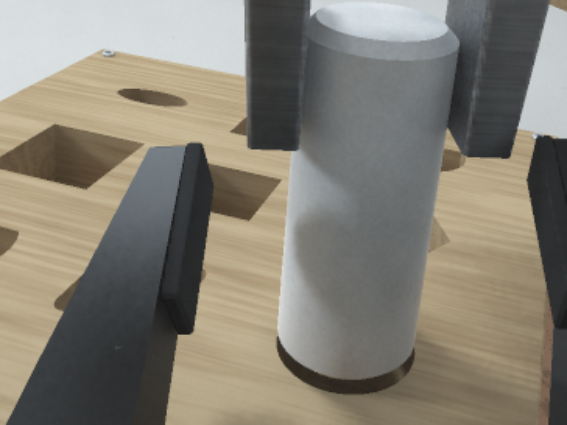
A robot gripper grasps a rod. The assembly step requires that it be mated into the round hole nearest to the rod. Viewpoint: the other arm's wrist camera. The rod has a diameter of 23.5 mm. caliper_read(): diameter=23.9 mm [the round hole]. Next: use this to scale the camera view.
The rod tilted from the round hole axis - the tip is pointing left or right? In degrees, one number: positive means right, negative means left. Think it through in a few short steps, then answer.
Tip at (345, 339)
50 mm back along its center line: (376, 66)
If it were straight, that would be at (376, 66)
The difference has a component of 0.0 px right
At about 6.66 px/mm, that's 0.0 / 6.66 = 0.0 mm
Its upper end leans asin(0.0 / 50) = 0° that way
Final answer: 0
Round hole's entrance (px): (345, 344)
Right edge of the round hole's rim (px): (414, 352)
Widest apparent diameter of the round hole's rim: 139 px
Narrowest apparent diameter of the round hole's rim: 92 px
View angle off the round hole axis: 51°
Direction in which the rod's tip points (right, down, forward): [-0.10, 0.94, 0.34]
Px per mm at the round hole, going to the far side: 3.9
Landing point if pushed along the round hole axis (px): (344, 344)
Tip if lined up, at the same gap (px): (346, 339)
